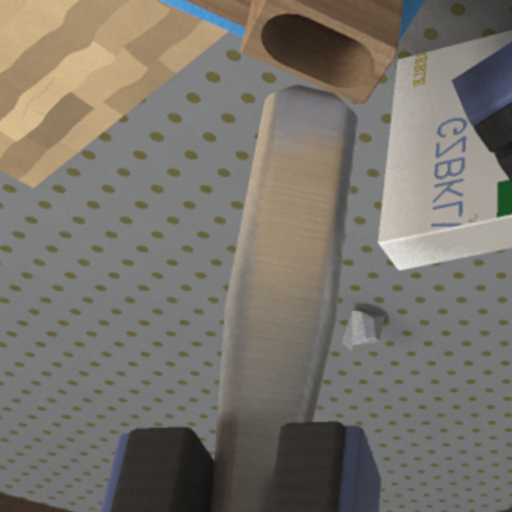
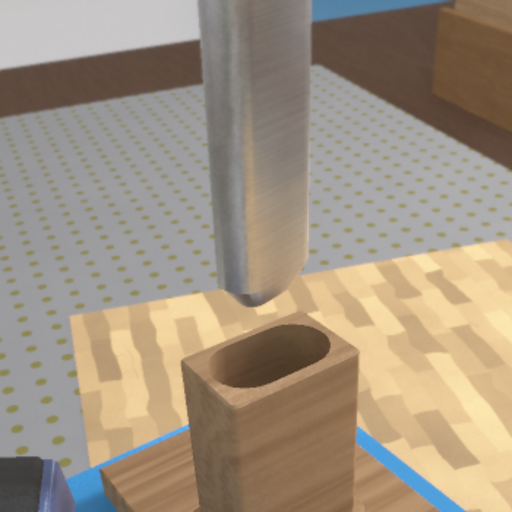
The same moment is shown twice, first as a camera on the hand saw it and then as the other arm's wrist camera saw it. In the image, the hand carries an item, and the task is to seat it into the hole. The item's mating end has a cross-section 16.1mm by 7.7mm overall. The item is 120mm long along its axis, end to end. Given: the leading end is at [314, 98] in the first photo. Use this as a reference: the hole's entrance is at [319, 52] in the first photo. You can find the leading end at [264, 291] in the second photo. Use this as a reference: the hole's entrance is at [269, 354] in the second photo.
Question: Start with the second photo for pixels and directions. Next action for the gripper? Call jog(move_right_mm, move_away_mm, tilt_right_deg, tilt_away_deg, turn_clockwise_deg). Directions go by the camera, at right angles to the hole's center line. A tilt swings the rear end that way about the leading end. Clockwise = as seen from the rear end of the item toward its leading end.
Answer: jog(0.4, 0.3, -1, 2, 14)
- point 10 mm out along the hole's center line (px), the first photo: [312, 90]
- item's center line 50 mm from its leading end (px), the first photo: [278, 330]
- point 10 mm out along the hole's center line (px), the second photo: [267, 300]
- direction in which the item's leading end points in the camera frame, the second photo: [0.04, 0.77, 0.63]
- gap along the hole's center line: 11.6 mm
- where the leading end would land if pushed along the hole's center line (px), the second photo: [267, 355]
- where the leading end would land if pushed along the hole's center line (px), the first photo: [321, 53]
